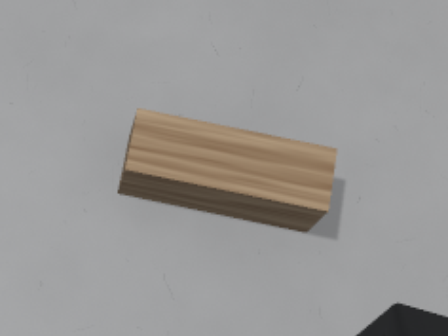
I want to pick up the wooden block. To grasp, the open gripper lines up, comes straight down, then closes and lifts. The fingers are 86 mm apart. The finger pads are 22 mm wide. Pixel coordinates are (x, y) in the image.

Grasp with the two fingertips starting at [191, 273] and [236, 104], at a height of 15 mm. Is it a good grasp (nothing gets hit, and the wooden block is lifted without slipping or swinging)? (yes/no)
yes
